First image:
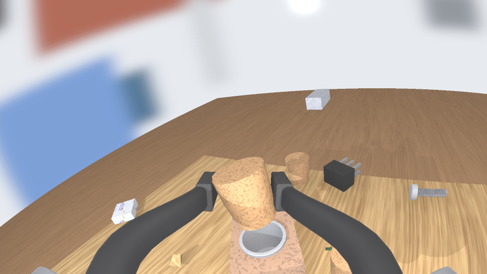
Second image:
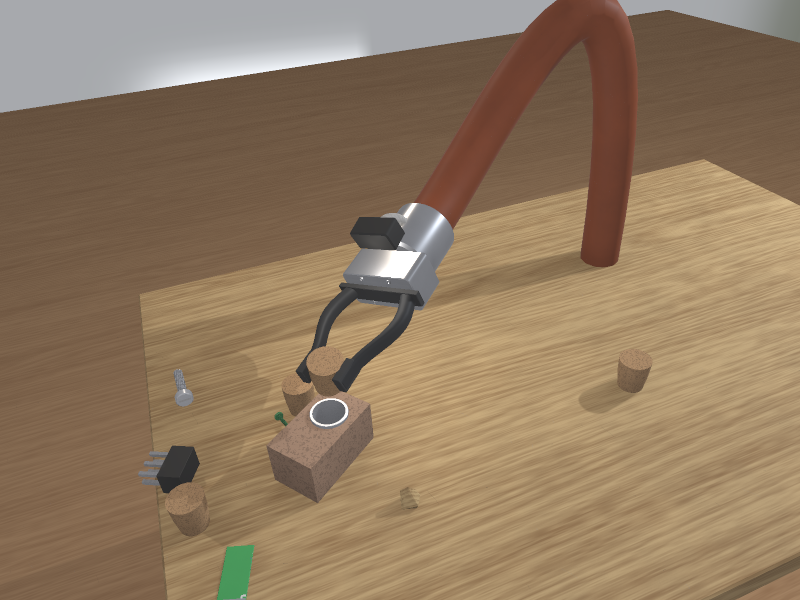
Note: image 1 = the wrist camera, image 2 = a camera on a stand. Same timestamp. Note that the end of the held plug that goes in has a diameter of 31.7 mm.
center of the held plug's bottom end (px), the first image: [256, 217]
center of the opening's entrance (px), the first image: [262, 236]
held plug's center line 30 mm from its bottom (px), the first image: [240, 179]
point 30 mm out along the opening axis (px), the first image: [254, 209]
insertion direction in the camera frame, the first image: [0.23, 0.90, 0.38]
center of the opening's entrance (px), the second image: [328, 411]
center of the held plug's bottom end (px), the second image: [329, 384]
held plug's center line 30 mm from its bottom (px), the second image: [325, 365]
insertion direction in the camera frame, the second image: [0.05, 0.81, 0.59]
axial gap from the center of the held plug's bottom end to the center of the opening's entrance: 29.4 mm
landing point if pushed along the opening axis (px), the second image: [332, 406]
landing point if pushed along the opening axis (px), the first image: [264, 243]

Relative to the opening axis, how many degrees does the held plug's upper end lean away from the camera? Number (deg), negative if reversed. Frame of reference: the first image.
9.2

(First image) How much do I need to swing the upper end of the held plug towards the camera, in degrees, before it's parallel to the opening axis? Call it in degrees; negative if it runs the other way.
9.2

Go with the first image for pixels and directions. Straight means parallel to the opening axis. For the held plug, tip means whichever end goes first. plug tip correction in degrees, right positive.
-5.9

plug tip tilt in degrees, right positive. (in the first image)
5.9

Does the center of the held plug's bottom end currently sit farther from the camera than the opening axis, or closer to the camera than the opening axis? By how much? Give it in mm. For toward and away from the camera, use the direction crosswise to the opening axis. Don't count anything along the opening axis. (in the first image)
closer, 7.4 mm

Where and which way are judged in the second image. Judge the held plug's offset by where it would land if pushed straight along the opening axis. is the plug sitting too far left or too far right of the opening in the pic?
too far right

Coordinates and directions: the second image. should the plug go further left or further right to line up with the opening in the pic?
further left

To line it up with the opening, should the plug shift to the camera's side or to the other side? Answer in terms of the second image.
the camera's side
